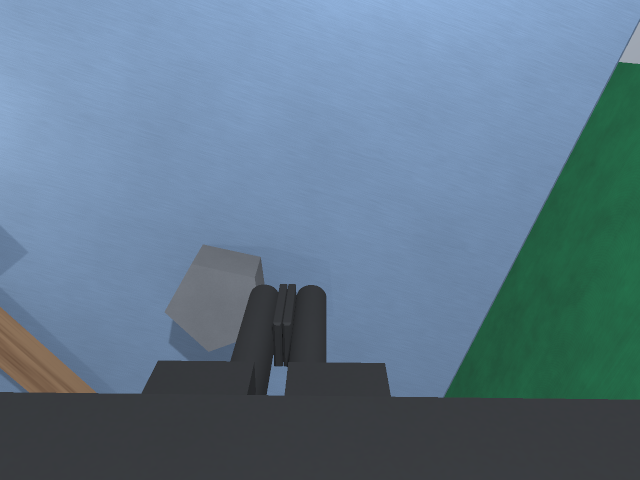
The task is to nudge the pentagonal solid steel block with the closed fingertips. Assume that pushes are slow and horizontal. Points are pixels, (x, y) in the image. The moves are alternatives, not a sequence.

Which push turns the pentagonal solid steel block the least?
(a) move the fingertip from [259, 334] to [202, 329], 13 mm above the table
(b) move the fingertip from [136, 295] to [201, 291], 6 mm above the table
(b)

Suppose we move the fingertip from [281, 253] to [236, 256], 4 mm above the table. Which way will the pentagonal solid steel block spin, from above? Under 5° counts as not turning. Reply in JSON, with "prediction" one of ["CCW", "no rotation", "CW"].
{"prediction": "CCW"}

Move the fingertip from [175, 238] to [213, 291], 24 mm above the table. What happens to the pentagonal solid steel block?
It slides, and turns clockwise by about 10° (seen from above).

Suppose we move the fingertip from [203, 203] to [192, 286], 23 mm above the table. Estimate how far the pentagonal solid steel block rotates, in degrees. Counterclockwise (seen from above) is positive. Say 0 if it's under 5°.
26

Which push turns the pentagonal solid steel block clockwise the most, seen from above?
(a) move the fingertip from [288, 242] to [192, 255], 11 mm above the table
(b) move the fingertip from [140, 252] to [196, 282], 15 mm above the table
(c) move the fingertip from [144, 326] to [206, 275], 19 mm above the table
(c)

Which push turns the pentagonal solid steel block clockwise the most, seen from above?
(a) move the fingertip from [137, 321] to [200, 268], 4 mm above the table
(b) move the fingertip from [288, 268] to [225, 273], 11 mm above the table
(a)
